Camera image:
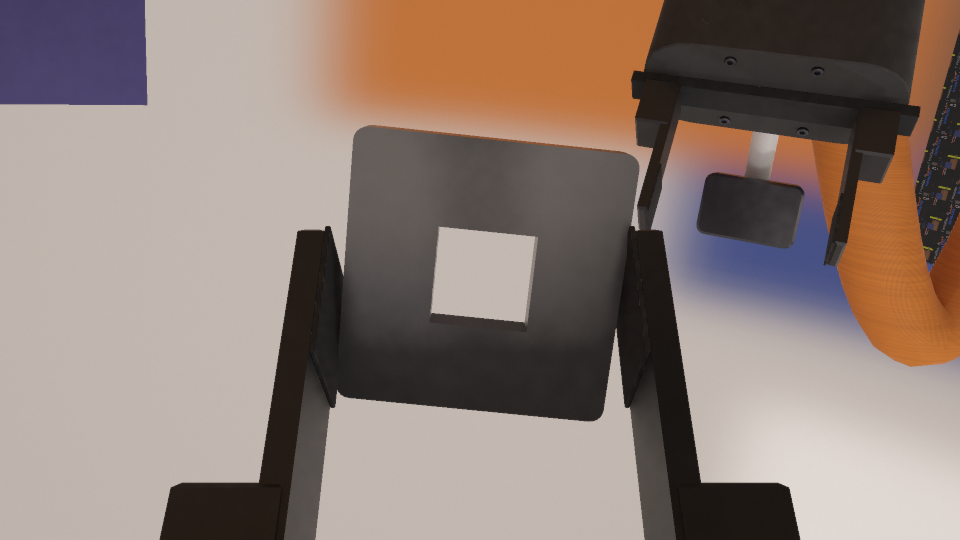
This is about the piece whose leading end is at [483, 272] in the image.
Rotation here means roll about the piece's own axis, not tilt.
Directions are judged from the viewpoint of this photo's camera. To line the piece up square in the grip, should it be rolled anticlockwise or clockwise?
anticlockwise
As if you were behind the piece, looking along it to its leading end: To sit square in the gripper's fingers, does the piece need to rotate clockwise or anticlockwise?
anticlockwise
